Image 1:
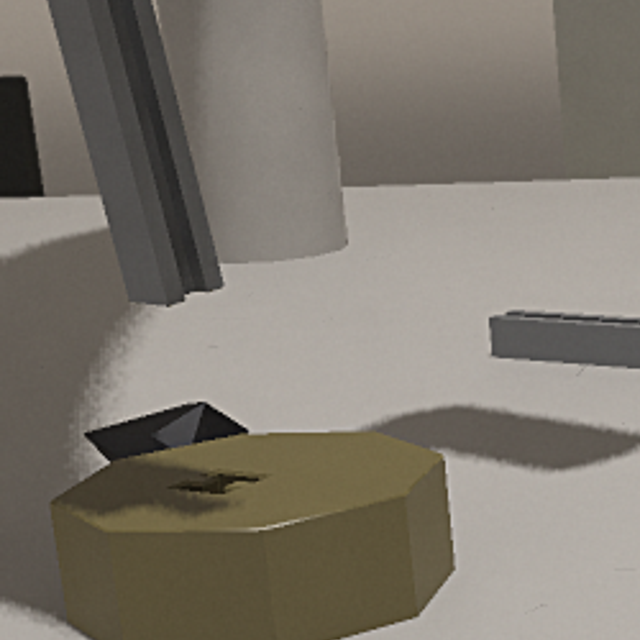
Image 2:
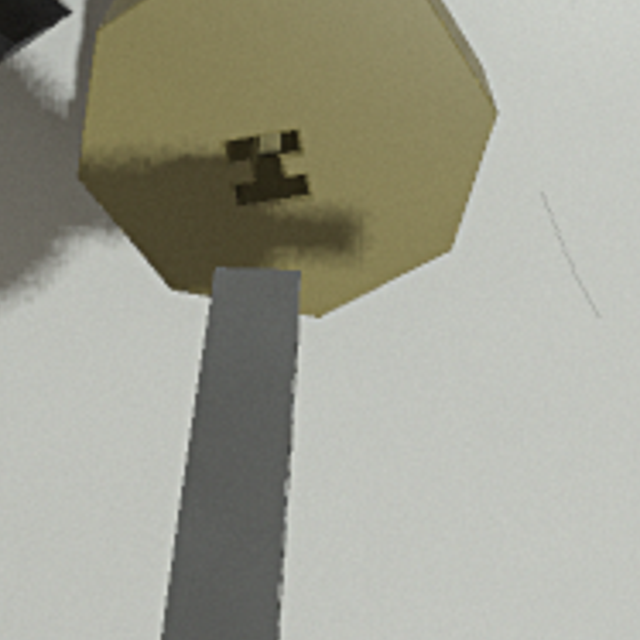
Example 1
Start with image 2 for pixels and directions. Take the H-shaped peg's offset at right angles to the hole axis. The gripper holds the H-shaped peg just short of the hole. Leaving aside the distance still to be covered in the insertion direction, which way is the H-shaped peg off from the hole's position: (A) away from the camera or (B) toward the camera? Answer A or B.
A
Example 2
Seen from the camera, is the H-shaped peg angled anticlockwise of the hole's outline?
No
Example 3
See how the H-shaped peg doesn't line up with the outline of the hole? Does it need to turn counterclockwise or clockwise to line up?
counterclockwise
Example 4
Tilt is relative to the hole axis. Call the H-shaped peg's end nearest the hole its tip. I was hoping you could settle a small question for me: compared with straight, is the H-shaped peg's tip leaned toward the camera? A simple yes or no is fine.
Yes
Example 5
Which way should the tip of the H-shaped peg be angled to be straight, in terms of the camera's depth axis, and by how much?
Away from the camera, 8°
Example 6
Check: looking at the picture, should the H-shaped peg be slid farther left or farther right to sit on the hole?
Farther left
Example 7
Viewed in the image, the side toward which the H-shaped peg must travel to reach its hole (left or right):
Left
